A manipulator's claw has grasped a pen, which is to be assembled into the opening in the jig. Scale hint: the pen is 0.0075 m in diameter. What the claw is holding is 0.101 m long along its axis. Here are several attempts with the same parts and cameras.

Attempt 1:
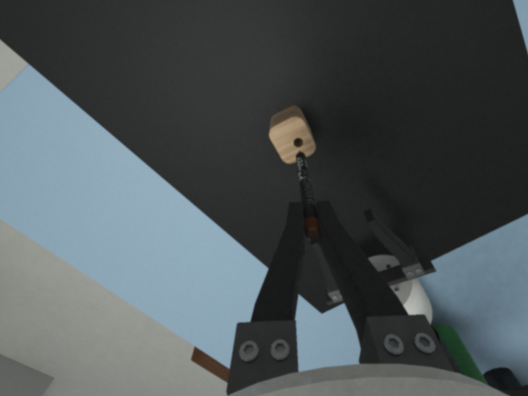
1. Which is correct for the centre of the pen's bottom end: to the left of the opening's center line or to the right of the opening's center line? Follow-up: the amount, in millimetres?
0.0 mm
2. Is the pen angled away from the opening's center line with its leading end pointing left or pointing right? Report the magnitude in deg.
0 degrees
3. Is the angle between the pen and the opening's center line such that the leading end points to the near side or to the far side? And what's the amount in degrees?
0 degrees
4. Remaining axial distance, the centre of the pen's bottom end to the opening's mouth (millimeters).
17.9 mm

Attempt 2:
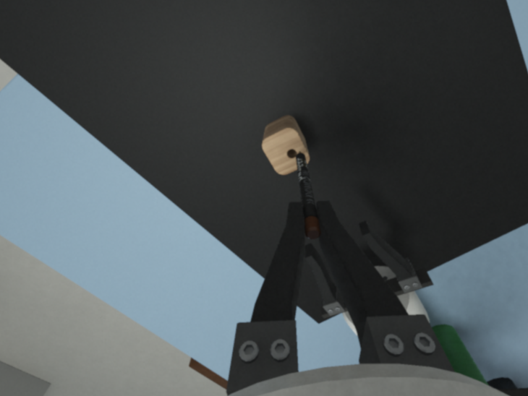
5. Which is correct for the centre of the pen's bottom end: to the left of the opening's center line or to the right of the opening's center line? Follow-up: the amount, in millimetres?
6.7 mm right
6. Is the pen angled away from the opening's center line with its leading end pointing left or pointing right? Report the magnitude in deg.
0 degrees
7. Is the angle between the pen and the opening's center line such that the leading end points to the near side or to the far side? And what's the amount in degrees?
0 degrees
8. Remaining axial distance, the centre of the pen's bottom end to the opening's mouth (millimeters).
9.5 mm
